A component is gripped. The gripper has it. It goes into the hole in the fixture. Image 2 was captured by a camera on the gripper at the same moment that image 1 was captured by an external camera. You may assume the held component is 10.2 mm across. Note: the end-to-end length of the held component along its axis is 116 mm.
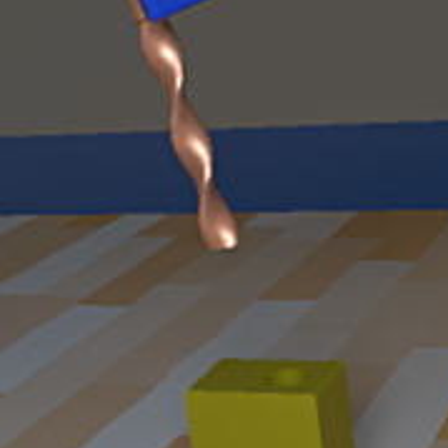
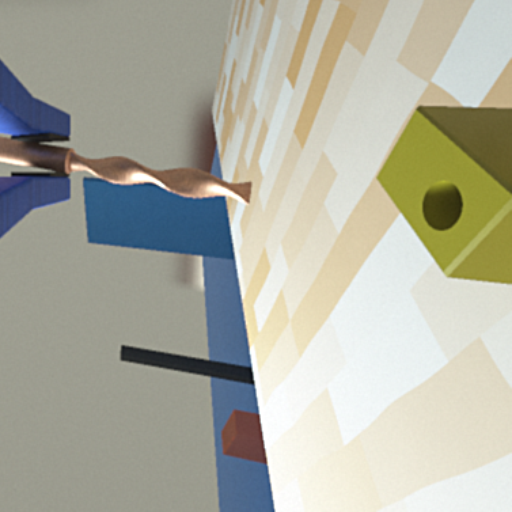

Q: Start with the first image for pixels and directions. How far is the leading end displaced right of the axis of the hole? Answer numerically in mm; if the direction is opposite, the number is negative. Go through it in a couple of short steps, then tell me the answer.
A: Leading end at (223, 245), hole at (287, 377)
Gap along the axis ≈ 44.2 mm
Pushed straight in, it lands at (244, 388)
Its miss has a component of 43.3 px left
Scale that way ≈ 3.34 px/mm
Offset = 43.3 / 3.34 = 13.0 mm
Final answer: -13.0

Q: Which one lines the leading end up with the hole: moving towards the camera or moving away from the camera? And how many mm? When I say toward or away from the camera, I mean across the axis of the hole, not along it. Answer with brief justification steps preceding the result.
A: The first image: leading end at (223, 245), hole at (287, 377)
The second image: leading end at (249, 193), hole at (441, 205)
Let g be the gap along the axis, d the offset away from the first image's camera, and s the offset to the right in the first image
s ≈ -13.0 mm
In the first image it looks 39.6 mm out along the axis: 0.93 g + 0.37 d + 0.01 s = 39.6
In the second image it looks 0.7 mm across the axis (down is positive): -0.97 d + 0.24 s = 0.7
Solving: g = 44.3 mm, d = -3.9 mm
Final answer: away, 3.9 mm

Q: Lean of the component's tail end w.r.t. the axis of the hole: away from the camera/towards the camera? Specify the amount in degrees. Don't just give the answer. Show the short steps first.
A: If it were straight, the component would be seen about 75° from end-on
It's seen about 79° from end-on
Its tail end leans 79 - 75 = 4° away from the camera, so its leading end points towards the camera
Final answer: away, 4°

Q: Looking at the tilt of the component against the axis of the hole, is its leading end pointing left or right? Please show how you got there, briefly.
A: Leading end at (223, 245)
50 mm back along its center line: (169, 71)
If it were straight, that would be at (197, 67)
The difference has a component of 29.2 px left
At about 3.72 px/mm, that's 29.2 / 3.72 = 7.8 mm
Its tail end leans asin(7.8 / 50) = 9° that way, so its leading end points right
Final answer: right
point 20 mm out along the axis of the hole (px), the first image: (278, 315)
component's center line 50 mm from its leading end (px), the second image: (106, 167)
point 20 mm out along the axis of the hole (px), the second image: (356, 199)
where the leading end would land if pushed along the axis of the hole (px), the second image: (405, 205)

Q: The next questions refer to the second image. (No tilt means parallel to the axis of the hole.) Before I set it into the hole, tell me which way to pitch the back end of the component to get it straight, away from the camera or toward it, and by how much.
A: Toward the camera by 8°

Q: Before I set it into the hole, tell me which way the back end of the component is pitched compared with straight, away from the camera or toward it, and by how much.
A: Away from the camera by 8°
